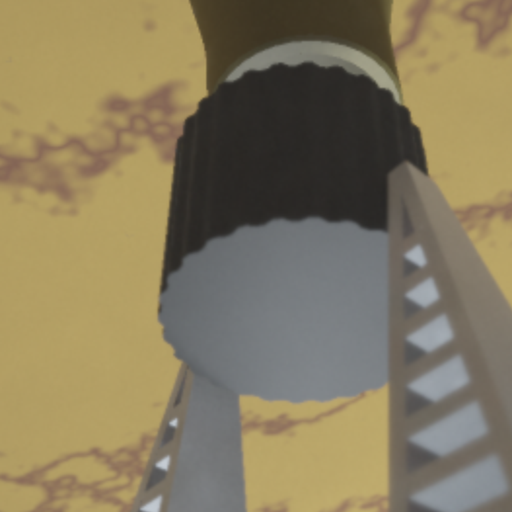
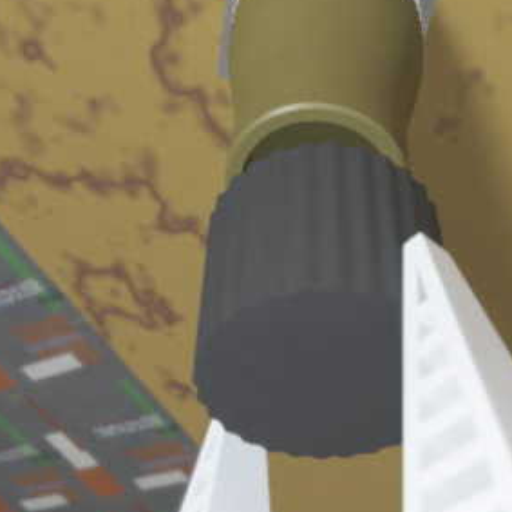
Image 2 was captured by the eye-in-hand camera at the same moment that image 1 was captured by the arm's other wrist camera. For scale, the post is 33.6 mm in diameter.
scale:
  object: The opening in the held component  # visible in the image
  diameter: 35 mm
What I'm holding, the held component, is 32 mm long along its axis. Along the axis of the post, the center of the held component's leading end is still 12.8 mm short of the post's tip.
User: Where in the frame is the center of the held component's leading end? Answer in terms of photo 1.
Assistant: (300, 168)
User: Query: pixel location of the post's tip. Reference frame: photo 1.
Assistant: (306, 121)
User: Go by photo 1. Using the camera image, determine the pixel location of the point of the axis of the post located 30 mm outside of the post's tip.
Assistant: (321, 255)
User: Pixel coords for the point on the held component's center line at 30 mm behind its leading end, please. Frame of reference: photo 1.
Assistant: (304, 313)
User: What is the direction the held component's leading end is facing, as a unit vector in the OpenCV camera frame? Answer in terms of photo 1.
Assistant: [-0.03, -0.77, 0.63]
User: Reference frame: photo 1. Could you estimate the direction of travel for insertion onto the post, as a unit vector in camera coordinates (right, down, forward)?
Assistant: [-0.09, -0.80, 0.60]
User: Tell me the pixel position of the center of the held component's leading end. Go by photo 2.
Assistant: (324, 241)
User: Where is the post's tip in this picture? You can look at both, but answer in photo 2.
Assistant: (316, 189)
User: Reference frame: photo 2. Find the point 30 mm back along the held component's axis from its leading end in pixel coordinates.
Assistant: (328, 376)
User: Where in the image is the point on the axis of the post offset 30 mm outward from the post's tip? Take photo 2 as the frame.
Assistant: (308, 303)
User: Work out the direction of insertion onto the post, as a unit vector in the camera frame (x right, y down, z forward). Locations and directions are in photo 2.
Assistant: [0.02, -0.74, 0.67]
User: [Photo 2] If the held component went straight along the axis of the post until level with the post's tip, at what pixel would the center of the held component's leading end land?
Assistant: (327, 196)
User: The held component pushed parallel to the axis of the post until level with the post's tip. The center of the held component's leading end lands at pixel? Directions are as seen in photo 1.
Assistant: (295, 115)
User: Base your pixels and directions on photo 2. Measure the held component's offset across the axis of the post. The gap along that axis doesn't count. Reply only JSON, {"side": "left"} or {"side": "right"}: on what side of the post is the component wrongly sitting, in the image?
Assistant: {"side": "right"}
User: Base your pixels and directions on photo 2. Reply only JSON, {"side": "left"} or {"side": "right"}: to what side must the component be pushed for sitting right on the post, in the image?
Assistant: {"side": "left"}
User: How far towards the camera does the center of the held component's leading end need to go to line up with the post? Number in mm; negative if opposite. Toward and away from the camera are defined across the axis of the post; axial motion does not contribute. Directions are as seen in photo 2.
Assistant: 1
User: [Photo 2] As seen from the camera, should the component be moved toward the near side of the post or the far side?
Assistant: near
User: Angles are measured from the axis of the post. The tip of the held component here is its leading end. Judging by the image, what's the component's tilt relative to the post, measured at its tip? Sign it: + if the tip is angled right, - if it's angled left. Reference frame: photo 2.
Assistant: -3°
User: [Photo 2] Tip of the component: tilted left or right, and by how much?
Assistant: Left by 3°
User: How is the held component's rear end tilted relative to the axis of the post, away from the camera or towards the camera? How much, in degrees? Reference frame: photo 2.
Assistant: Away, 2°
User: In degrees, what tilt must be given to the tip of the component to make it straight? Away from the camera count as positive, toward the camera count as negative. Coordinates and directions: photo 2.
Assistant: +2°
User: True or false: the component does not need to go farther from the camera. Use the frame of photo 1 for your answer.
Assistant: False
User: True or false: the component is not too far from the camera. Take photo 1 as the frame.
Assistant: True
